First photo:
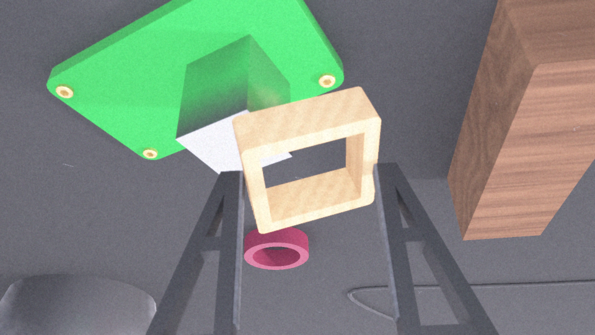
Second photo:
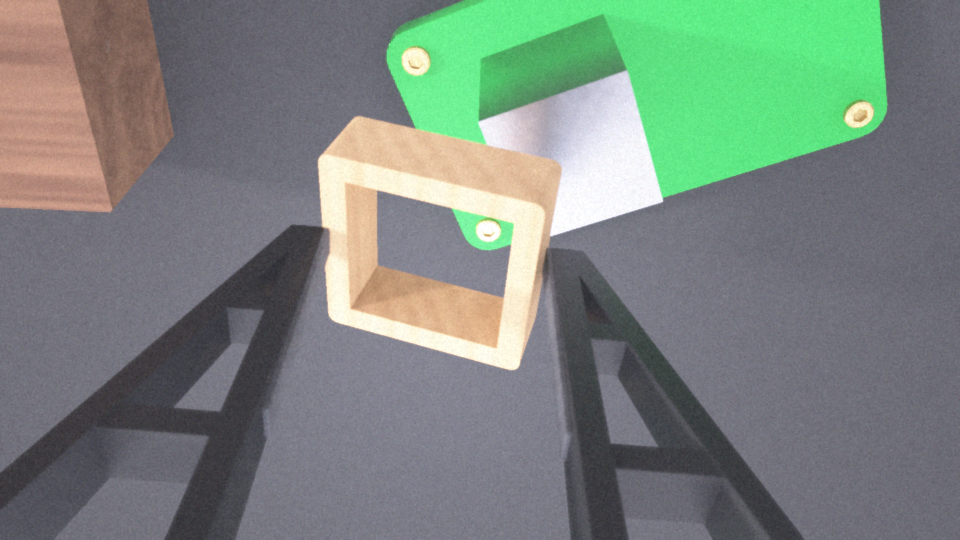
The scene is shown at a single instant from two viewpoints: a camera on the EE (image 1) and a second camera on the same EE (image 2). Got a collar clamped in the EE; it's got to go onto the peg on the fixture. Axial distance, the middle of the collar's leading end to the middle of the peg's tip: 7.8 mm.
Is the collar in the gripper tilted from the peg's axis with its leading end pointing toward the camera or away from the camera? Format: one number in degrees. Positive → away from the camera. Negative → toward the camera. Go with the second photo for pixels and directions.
-4

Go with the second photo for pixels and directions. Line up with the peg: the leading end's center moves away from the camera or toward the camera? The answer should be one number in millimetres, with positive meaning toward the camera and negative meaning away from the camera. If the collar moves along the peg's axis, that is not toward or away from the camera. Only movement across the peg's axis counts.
6

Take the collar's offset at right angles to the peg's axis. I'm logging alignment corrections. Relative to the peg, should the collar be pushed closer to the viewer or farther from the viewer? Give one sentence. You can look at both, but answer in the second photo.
It should be pushed closer to the viewer.

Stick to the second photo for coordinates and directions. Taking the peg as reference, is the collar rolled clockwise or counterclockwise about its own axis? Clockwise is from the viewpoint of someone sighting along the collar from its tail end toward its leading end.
clockwise

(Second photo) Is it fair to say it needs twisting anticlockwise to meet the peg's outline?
Yes

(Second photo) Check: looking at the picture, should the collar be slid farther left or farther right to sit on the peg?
Farther right

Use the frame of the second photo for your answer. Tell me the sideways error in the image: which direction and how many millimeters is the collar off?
Left, 20 mm

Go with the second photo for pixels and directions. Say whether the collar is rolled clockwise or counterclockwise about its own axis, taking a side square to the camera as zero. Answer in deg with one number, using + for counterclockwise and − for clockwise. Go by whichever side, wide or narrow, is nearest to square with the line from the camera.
19

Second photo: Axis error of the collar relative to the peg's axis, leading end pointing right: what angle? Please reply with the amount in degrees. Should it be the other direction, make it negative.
16

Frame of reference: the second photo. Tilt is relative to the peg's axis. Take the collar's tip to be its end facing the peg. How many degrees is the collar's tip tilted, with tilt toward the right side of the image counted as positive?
16°
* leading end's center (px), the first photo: (301, 147)
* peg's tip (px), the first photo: (235, 148)
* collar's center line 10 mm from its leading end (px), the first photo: (313, 176)
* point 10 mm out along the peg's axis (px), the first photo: (233, 177)
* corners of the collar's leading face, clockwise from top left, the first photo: (230, 116), (362, 84), (358, 172), (250, 201)
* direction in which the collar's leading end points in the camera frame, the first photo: [-0.27, -0.71, 0.65]
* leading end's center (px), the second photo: (449, 225)
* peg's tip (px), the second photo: (573, 163)
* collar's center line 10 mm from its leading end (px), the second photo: (428, 264)
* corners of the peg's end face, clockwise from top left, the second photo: (478, 122), (627, 70), (663, 201), (526, 243)
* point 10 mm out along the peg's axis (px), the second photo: (579, 193)
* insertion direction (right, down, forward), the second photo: [0.02, -0.57, 0.82]
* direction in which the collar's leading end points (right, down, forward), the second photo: [0.29, -0.61, 0.74]
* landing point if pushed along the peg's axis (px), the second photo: (451, 200)
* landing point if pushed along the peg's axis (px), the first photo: (300, 124)

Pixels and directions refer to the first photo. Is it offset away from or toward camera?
Toward
